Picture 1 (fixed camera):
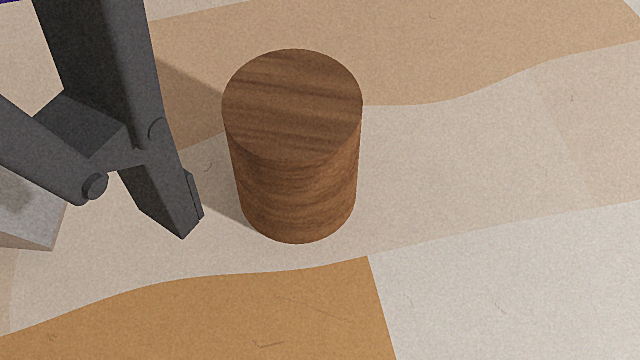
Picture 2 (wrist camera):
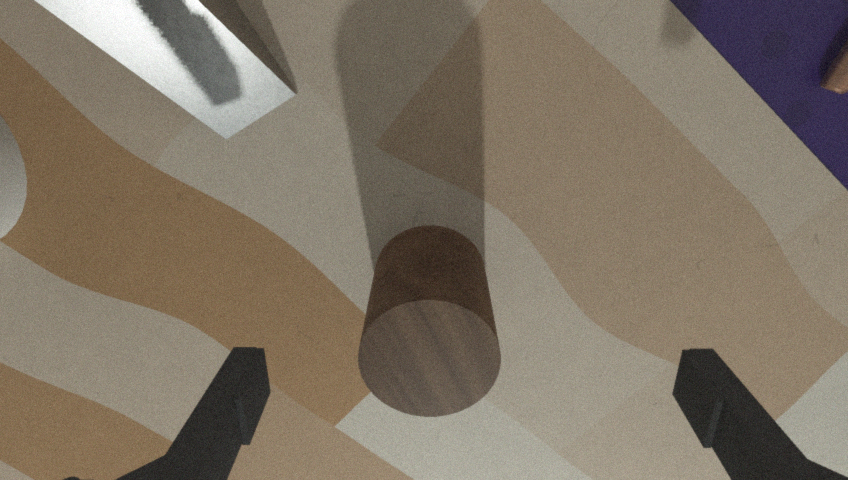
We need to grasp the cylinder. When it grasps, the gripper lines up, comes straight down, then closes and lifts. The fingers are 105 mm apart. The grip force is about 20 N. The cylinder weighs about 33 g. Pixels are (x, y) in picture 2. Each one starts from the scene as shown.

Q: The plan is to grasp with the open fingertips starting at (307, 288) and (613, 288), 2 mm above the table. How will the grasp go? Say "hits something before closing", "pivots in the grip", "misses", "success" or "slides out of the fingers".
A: success

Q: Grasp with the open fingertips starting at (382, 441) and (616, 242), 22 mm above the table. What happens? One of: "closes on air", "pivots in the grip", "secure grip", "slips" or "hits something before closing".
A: slips

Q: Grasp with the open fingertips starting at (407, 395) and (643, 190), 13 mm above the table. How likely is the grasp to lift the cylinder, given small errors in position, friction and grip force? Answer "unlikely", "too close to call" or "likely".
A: unlikely

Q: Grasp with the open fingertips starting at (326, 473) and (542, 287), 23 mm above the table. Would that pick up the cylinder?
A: No

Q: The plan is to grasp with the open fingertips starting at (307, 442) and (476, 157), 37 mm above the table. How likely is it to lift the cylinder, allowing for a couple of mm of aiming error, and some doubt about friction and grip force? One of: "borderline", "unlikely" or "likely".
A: borderline
